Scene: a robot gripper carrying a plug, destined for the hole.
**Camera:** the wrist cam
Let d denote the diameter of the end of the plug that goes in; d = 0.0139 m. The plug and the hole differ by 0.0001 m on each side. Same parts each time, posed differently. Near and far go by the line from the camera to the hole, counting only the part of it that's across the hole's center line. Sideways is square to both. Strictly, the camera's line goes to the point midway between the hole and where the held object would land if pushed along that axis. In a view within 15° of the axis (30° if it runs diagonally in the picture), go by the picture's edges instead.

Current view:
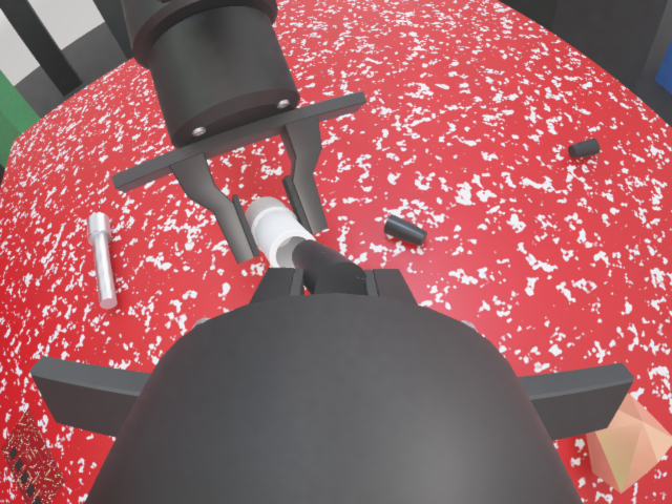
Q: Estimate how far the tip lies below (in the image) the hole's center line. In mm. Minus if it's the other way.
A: -5.6
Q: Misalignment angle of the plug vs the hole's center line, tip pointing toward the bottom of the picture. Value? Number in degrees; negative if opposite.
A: 3
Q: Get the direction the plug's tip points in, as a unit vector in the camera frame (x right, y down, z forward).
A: [-0.37, -0.29, 0.88]
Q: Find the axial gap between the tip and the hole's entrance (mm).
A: 16.4 mm

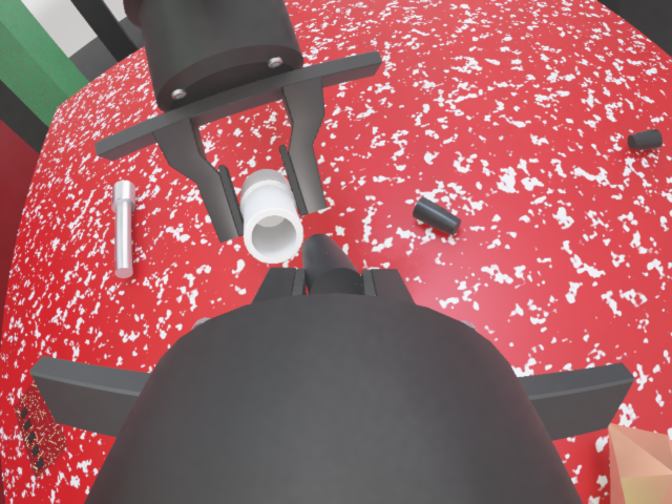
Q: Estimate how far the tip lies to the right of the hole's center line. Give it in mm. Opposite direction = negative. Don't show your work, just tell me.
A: 12.1
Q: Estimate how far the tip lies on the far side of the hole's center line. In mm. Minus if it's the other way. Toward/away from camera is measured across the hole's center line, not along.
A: 8.8
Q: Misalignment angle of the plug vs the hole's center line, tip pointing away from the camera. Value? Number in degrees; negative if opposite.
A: 0
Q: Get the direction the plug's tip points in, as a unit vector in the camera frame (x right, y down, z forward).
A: [-0.22, -0.41, 0.89]
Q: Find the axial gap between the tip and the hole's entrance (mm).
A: 0.2 mm

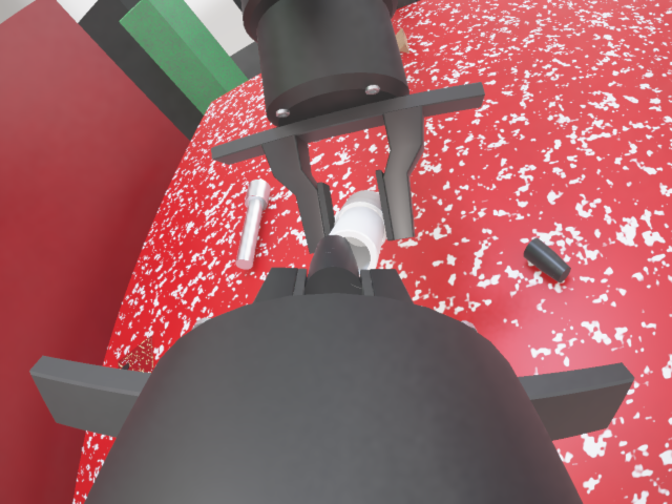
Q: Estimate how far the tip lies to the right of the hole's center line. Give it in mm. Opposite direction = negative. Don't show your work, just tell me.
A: -5.4
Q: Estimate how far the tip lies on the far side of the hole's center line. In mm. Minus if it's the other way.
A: -0.7
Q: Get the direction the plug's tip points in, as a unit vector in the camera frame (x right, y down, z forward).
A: [0.00, -0.39, 0.92]
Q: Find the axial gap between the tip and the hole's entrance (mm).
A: 2.0 mm

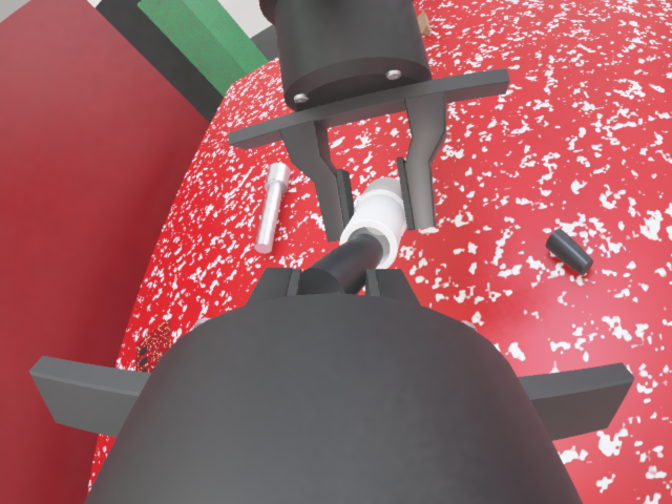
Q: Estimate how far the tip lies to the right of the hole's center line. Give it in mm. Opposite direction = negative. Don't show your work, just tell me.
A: 0.0
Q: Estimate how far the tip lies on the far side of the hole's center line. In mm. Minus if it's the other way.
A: 0.0
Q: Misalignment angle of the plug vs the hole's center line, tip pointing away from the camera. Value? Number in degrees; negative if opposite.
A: -7
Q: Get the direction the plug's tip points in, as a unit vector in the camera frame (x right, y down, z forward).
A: [0.49, -0.41, 0.77]
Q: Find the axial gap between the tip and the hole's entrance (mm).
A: 1.6 mm

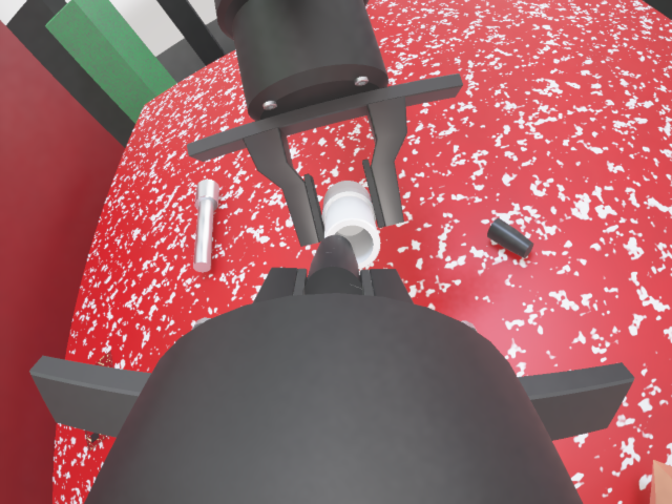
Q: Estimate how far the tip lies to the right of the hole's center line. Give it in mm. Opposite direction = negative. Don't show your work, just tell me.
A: -5.6
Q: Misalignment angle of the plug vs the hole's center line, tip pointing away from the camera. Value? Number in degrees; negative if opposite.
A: 0
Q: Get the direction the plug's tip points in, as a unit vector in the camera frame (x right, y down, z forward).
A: [0.02, -0.39, 0.92]
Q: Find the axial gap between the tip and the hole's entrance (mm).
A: 3.7 mm

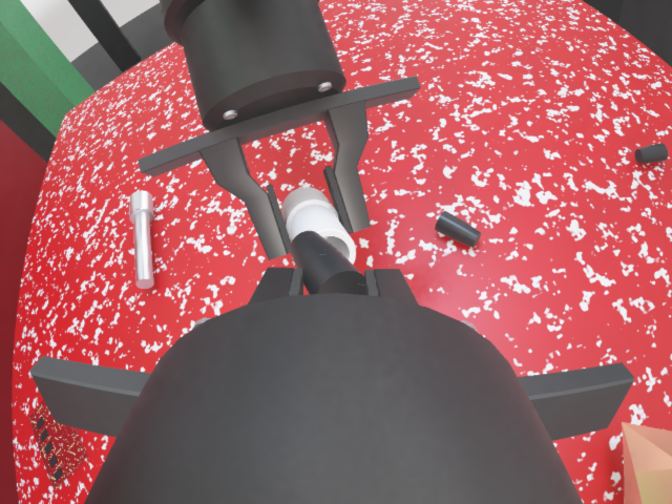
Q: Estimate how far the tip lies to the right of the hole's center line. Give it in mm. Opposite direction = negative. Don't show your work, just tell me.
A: -5.1
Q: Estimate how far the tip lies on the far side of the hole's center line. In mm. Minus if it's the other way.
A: -7.1
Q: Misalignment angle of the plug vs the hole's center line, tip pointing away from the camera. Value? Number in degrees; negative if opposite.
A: -10
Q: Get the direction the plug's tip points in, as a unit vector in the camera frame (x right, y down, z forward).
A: [-0.39, -0.47, 0.79]
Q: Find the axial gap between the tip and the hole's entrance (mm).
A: 1.3 mm

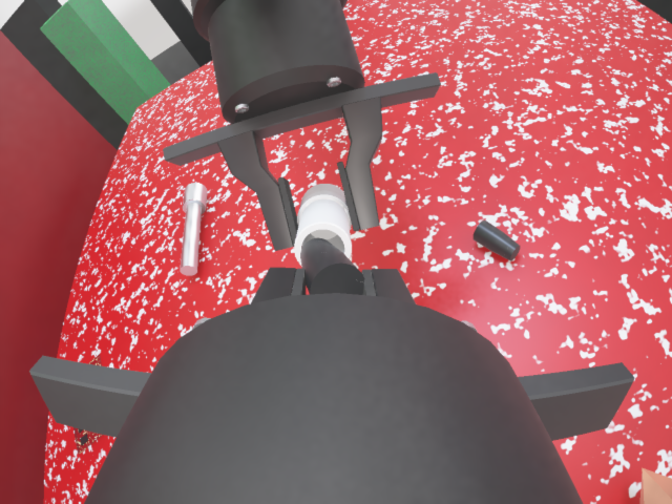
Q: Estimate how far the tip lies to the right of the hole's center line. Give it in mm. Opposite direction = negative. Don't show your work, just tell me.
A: -1.8
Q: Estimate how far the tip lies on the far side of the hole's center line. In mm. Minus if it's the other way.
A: 1.1
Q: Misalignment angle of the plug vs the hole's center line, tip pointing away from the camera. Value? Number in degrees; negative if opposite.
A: 4
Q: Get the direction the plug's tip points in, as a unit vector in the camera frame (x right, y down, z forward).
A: [-0.24, -0.32, 0.92]
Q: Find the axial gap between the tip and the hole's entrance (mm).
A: 1.4 mm

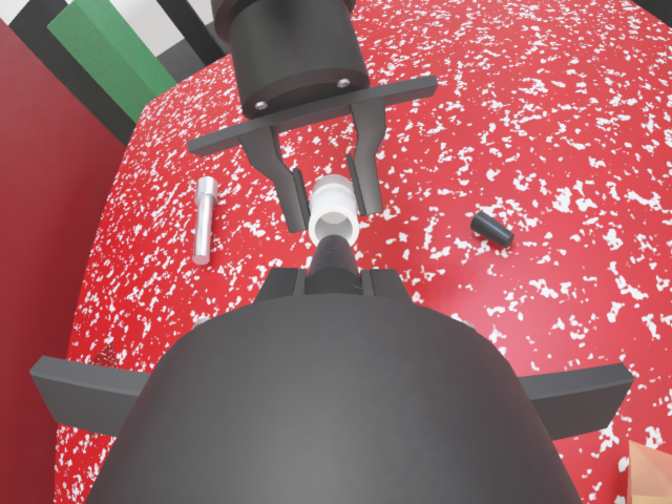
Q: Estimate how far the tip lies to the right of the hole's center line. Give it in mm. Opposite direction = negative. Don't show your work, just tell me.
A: 0.0
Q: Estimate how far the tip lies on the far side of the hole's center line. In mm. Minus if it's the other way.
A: 0.0
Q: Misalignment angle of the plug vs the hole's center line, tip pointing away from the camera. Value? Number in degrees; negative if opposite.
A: 0
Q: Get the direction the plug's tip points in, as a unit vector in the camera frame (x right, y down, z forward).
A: [0.00, -0.39, 0.92]
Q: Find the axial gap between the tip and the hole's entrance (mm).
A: 19.4 mm
